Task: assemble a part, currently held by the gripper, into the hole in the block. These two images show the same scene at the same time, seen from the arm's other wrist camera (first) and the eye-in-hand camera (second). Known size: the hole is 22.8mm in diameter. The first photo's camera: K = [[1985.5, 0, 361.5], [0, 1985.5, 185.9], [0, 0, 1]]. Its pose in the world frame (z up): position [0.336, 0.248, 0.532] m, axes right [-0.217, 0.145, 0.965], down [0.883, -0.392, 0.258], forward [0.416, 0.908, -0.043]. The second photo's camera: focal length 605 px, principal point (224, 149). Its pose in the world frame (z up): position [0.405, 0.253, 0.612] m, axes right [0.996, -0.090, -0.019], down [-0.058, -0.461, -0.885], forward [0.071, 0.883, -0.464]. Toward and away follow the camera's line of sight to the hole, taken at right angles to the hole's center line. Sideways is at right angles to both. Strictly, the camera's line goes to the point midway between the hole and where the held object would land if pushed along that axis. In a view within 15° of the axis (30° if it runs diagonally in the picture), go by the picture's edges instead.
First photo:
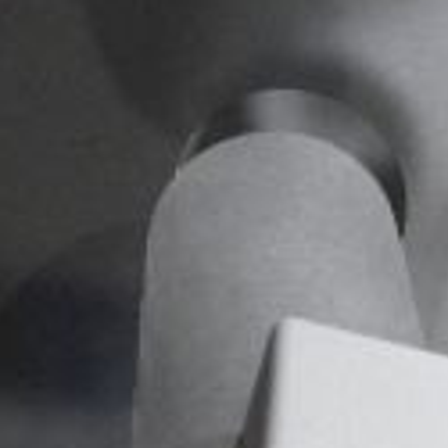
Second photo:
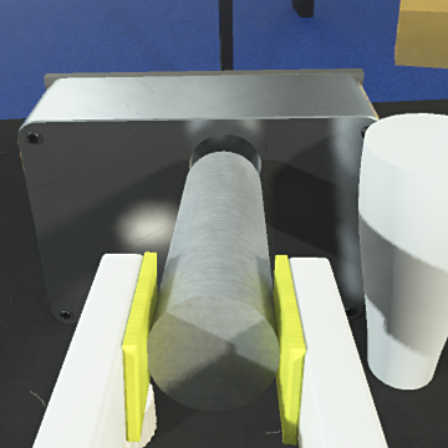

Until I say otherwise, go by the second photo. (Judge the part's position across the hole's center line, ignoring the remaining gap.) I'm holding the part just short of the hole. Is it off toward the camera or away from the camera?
It's off toward the camera.
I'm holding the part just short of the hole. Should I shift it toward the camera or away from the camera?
I should shift it away from the camera.
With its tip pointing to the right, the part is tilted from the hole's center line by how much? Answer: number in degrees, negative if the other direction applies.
1
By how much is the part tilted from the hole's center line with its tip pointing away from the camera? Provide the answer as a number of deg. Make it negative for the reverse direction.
11
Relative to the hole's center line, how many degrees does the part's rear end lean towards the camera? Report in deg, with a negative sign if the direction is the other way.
11
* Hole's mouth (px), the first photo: (289, 203)
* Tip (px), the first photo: (273, 250)
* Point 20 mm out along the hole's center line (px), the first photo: (252, 276)
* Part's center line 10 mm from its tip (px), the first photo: (276, 294)
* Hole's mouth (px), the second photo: (225, 166)
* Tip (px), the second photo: (223, 187)
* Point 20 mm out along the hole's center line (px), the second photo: (225, 200)
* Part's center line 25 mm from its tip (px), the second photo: (221, 220)
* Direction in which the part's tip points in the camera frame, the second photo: [0.02, -0.28, 0.96]
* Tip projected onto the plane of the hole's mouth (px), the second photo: (223, 164)
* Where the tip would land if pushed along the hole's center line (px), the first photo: (297, 200)
